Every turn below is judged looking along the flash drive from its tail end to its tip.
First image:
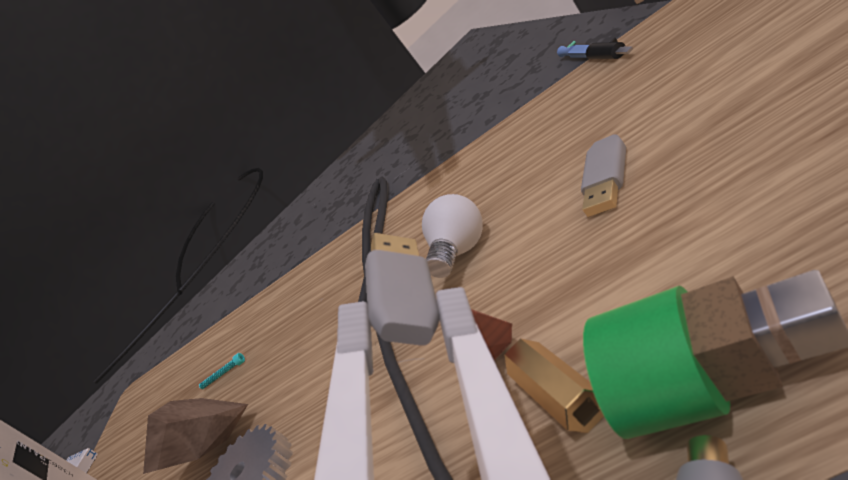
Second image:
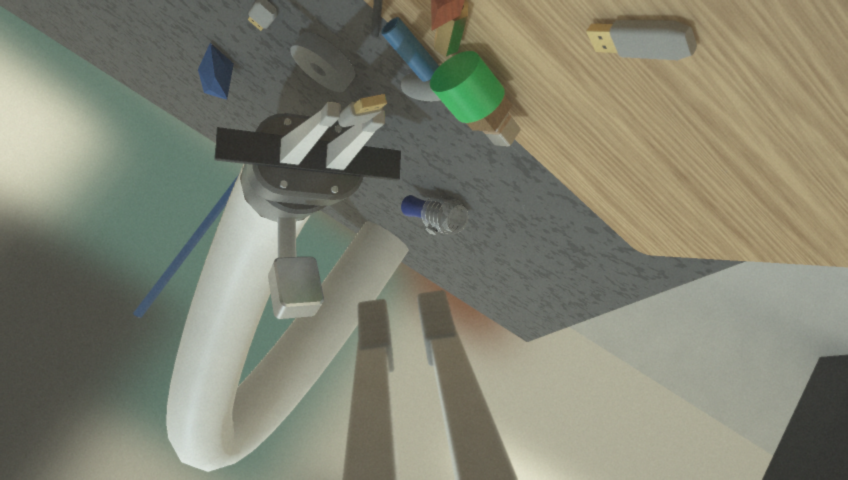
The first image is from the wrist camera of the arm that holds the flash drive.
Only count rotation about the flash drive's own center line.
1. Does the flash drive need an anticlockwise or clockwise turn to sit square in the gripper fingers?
anticlockwise

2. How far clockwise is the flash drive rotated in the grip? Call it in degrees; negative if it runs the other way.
+19
